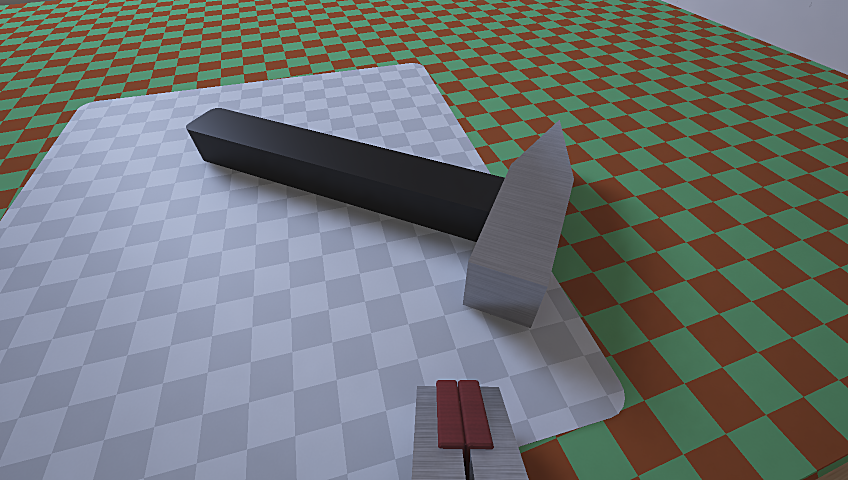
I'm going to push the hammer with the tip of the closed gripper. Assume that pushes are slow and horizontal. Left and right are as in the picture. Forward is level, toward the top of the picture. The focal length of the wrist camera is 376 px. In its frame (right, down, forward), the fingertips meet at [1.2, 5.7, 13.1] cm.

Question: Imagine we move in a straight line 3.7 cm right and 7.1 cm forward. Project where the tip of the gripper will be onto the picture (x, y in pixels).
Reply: [526, 249]

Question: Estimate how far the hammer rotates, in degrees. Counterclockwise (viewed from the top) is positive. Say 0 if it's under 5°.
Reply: 18

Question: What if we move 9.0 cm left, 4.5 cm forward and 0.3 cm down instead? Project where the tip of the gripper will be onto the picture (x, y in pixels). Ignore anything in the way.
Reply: [245, 300]
